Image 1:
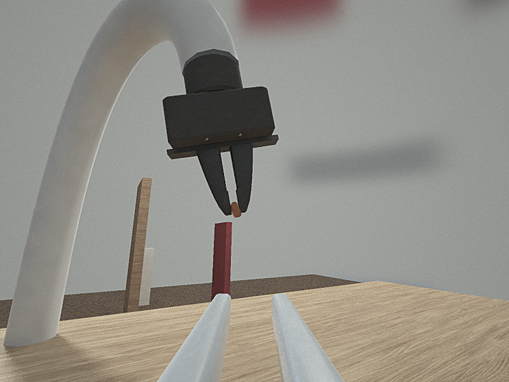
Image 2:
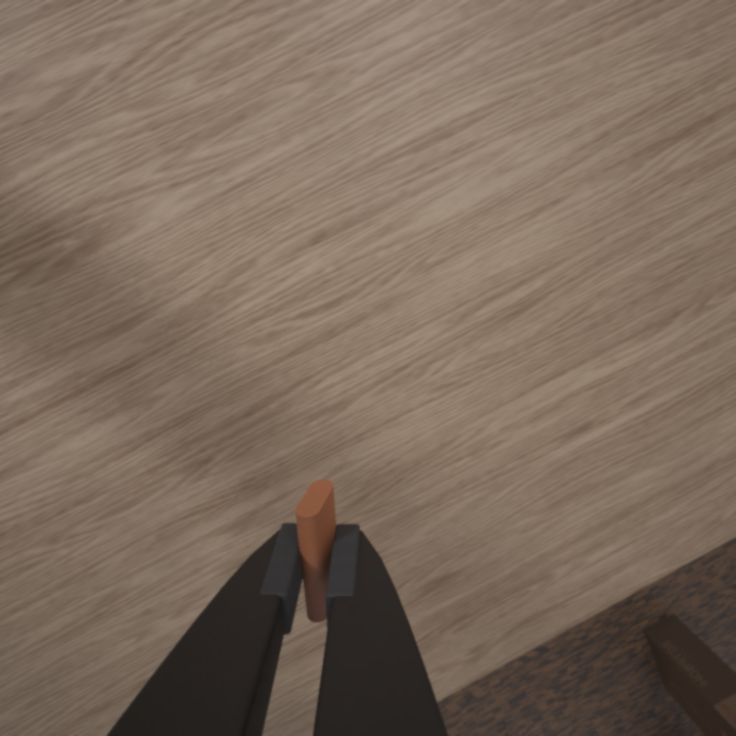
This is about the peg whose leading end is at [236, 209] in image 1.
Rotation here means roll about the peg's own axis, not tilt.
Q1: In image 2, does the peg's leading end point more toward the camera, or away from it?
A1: away
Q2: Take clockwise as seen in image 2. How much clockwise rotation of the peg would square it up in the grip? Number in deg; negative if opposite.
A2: -13.1
